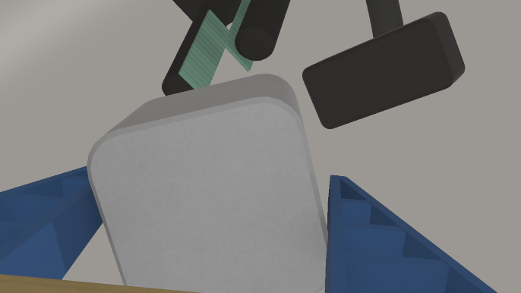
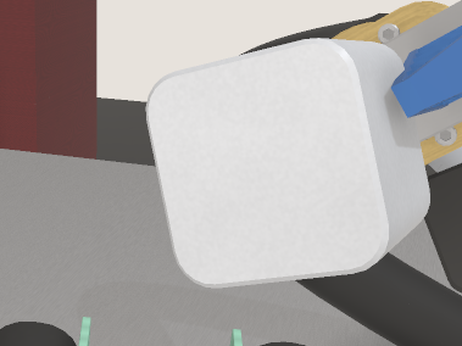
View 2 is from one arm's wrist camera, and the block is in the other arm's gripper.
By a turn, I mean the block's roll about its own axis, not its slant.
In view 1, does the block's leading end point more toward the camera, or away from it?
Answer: Away
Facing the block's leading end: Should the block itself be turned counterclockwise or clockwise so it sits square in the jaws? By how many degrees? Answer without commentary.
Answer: 16.9° counterclockwise
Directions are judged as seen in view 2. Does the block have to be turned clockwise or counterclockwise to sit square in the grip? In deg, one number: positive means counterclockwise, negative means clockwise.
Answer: 16.9
